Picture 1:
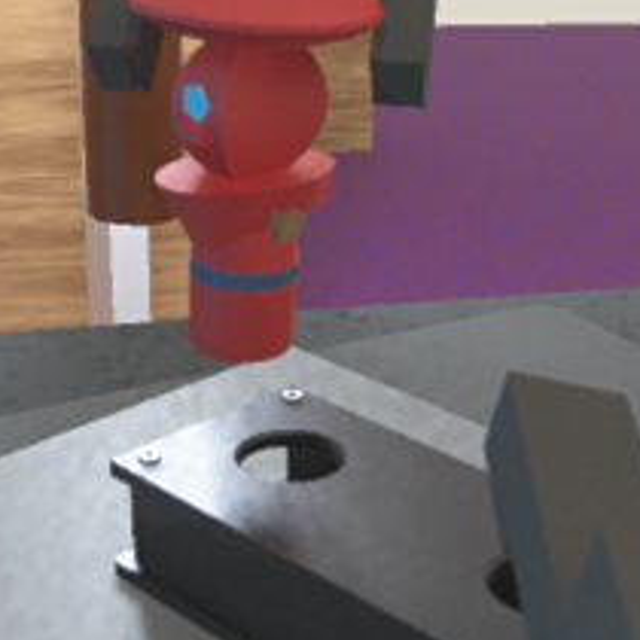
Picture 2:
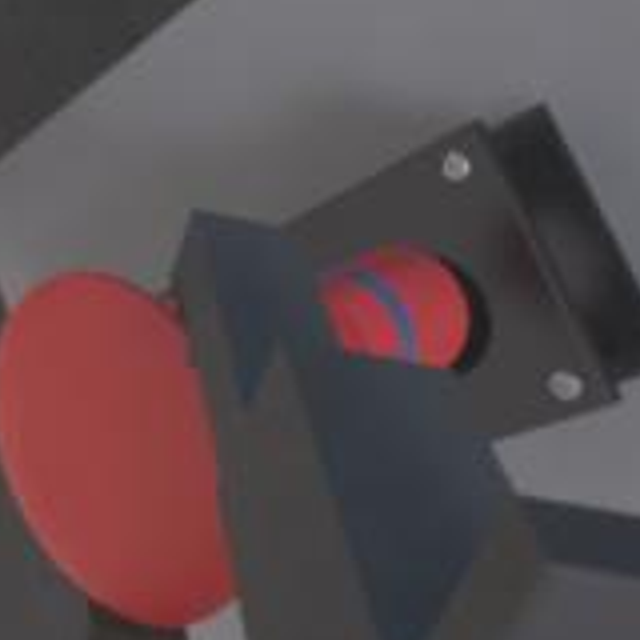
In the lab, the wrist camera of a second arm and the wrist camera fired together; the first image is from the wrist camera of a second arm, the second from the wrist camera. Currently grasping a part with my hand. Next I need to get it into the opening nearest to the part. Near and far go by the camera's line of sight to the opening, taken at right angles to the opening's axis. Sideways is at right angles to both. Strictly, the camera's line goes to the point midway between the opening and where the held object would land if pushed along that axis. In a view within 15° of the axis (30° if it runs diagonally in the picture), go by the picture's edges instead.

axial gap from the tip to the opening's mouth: 21.5 mm
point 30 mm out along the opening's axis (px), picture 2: (331, 361)

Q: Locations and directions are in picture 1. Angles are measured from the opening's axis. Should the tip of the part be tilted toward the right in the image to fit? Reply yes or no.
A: yes

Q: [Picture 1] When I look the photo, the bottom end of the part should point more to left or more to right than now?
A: right
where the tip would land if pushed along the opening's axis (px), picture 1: (240, 439)
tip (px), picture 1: (240, 342)
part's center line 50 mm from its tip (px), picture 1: (251, 91)
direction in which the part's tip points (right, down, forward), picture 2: [0.74, -0.23, 0.63]
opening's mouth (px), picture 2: (430, 317)
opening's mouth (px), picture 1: (290, 455)
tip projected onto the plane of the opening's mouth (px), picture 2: (478, 279)

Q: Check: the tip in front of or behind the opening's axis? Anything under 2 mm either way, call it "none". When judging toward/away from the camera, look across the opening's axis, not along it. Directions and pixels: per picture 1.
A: behind
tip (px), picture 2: (410, 308)

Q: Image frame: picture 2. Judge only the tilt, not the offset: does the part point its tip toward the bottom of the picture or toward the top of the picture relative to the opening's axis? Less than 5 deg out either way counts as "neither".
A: neither
